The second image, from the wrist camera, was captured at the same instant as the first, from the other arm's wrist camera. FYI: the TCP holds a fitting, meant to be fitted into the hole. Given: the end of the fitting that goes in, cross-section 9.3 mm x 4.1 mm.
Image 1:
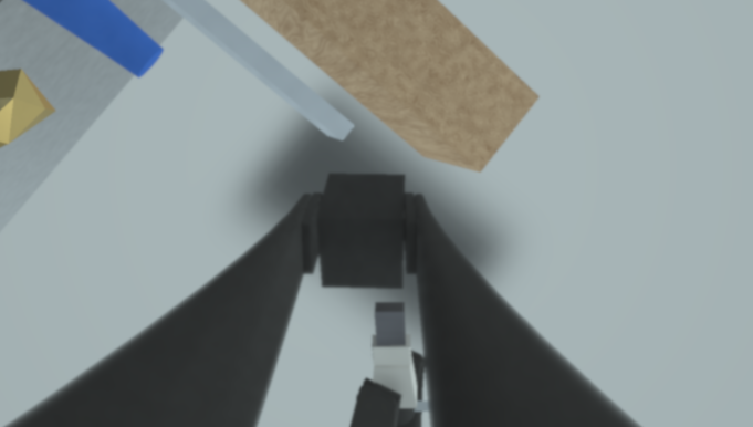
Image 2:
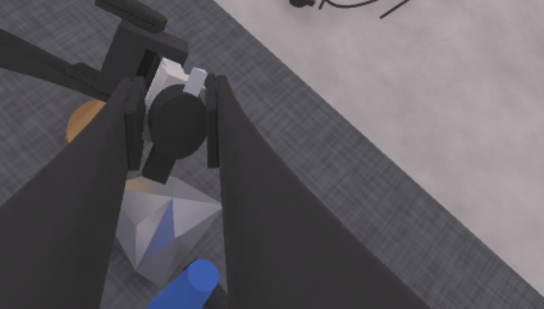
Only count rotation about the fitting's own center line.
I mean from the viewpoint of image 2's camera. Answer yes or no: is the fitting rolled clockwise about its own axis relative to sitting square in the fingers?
yes
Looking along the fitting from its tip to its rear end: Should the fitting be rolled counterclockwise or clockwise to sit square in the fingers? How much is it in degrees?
clockwise, 25°
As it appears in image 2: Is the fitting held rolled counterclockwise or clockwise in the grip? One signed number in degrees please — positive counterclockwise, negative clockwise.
-25
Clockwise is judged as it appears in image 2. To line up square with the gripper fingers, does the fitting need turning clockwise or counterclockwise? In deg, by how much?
counterclockwise, 25°
